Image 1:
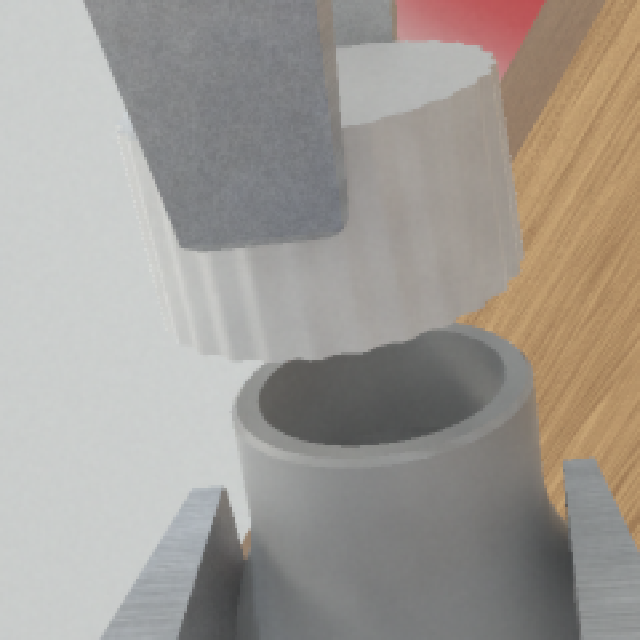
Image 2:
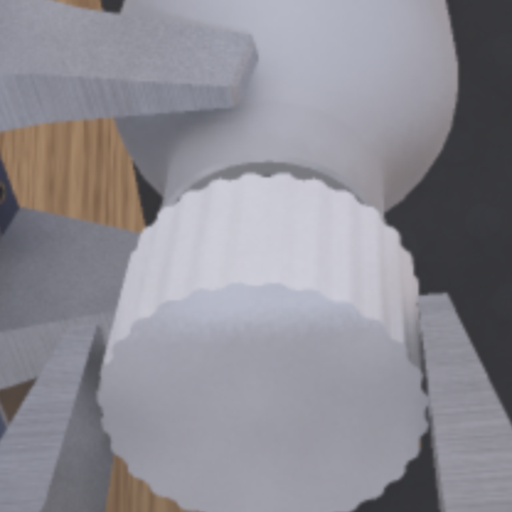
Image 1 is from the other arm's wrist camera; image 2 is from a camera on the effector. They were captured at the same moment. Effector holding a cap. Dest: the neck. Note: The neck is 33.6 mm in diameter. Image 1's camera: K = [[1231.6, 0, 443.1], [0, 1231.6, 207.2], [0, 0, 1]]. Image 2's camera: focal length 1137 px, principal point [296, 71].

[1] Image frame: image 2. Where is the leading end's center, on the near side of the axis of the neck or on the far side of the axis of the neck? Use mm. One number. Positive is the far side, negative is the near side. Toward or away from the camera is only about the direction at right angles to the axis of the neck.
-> -2.9

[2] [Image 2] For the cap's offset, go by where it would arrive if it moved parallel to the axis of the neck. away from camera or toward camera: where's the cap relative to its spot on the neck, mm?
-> toward camera, 2.9 mm
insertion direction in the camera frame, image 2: [0.03, -0.52, 0.85]
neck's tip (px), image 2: [270, 251]
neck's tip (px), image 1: [382, 381]
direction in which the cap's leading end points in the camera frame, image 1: [0.15, 0.93, 0.32]
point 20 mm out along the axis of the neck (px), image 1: [358, 212]
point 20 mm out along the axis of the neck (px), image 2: [263, 352]
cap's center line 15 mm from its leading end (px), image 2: [265, 373]
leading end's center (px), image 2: [272, 294]

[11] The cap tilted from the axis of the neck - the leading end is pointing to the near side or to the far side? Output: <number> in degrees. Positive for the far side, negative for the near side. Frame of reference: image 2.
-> 3

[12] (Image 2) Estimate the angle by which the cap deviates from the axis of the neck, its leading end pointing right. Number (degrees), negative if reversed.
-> 1
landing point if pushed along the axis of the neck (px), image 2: [275, 236]
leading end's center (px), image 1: [344, 278]
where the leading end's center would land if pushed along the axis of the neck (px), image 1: [358, 378]

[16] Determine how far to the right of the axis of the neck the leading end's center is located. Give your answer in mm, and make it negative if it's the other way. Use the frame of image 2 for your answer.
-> 0.6

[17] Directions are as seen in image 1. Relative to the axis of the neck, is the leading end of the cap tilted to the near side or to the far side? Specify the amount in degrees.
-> 0°

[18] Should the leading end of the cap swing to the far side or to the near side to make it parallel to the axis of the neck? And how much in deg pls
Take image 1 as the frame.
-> 0°

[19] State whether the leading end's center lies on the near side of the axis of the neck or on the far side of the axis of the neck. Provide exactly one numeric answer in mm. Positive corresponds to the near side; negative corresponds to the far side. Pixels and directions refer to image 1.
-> -1.6

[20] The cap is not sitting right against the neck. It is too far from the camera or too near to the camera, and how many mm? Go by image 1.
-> Too far from the camera, by 1.6 mm.
